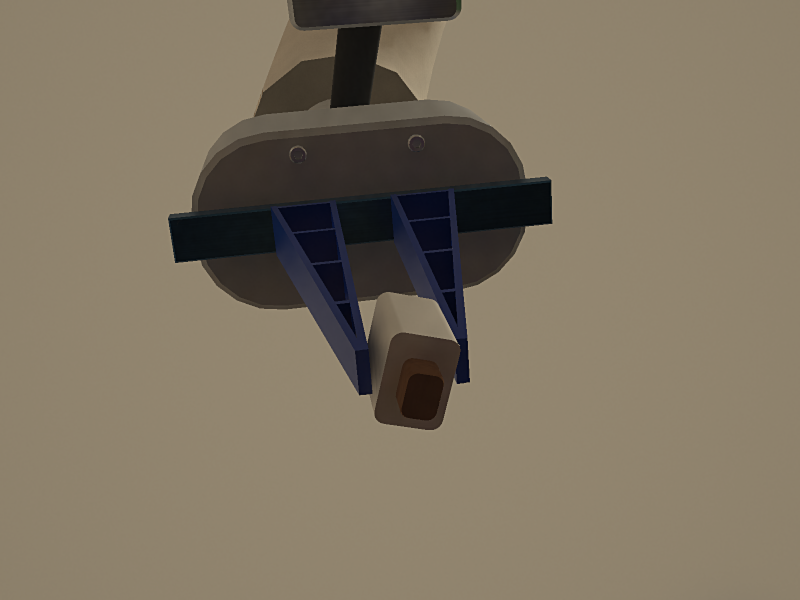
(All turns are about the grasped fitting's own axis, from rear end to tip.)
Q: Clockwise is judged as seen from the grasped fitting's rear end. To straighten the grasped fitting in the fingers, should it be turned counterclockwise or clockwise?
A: Clockwise
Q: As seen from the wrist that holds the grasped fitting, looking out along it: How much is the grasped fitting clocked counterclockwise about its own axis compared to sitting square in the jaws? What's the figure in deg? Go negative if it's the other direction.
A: 17
